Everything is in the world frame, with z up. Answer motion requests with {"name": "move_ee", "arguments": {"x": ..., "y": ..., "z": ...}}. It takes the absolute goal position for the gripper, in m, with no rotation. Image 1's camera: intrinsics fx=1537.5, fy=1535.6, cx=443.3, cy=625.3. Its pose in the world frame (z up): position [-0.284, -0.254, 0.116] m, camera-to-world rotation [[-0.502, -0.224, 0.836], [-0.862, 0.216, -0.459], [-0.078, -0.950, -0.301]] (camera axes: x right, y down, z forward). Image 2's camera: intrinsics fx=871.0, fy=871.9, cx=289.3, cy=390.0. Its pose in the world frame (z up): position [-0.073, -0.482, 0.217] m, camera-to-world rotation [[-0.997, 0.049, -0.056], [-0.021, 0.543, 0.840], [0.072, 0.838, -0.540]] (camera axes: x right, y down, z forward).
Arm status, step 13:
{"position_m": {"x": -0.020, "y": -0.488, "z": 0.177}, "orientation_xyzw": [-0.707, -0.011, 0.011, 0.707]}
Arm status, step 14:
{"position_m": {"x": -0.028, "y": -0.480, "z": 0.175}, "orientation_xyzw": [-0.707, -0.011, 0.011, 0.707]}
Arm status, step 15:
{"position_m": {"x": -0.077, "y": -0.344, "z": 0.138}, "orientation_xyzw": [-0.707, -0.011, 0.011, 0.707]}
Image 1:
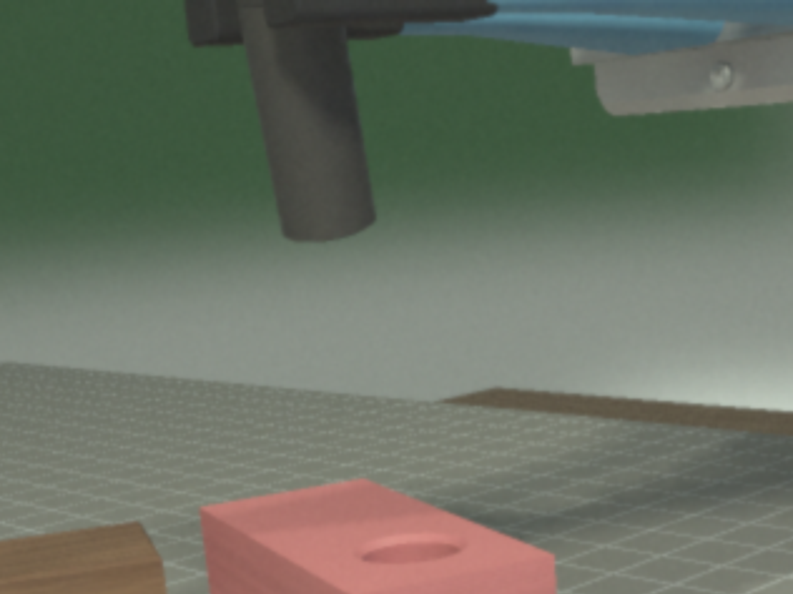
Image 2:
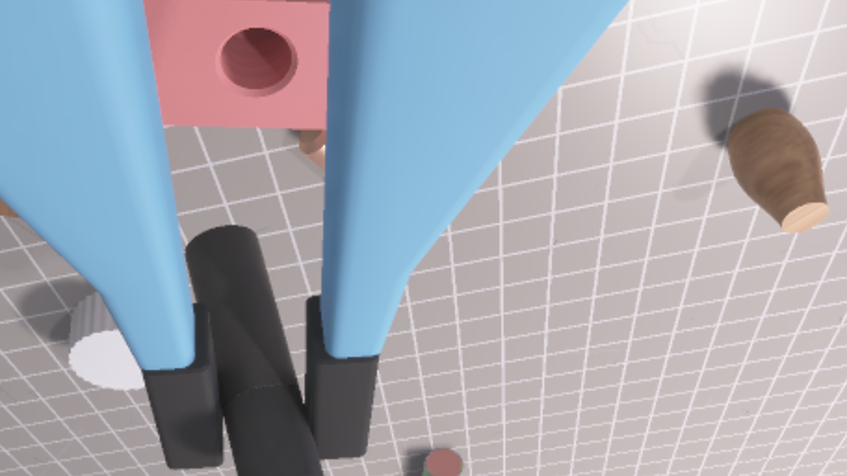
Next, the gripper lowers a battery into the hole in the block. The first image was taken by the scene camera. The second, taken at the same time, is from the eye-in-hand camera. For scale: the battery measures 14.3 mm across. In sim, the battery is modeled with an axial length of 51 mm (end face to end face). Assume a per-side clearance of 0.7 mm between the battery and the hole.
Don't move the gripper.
{"name": "move_ee", "arguments": {"x": -0.077, "y": -0.344, "z": 0.138}}
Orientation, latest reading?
[-0.707, -0.011, 0.011, 0.707]
